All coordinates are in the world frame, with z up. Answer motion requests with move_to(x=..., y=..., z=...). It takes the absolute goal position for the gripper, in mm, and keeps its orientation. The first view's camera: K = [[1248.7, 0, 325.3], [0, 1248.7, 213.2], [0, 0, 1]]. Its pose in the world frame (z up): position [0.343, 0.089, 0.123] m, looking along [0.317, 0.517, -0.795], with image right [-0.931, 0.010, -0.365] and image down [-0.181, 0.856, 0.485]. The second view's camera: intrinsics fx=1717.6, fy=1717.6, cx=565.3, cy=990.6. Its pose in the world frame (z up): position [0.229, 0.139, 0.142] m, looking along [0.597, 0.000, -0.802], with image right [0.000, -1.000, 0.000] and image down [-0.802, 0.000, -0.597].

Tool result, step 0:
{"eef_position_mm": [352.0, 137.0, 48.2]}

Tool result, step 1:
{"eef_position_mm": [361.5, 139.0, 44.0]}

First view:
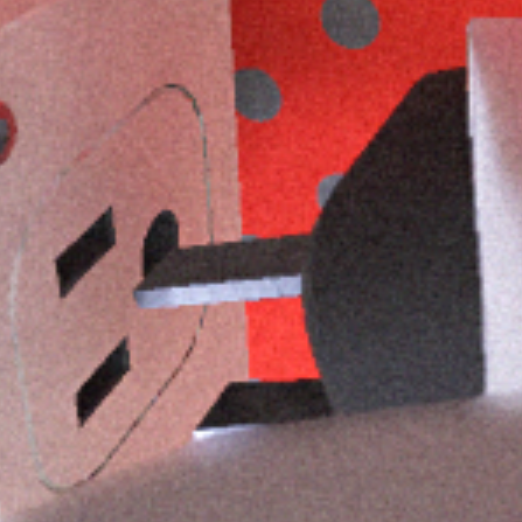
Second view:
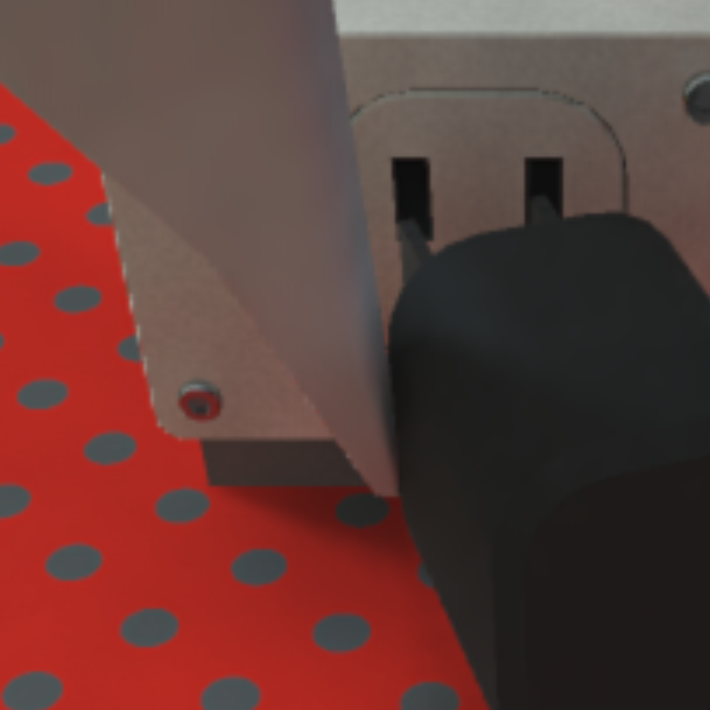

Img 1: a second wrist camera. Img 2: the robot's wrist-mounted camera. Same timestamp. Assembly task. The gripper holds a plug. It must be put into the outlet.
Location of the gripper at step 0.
[352.0, 137.0, 48.2]
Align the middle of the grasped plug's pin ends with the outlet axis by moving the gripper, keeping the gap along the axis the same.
move_to(x=361.5, y=138.7, z=43.3)
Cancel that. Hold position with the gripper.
move_to(x=361.5, y=139.0, z=44.0)
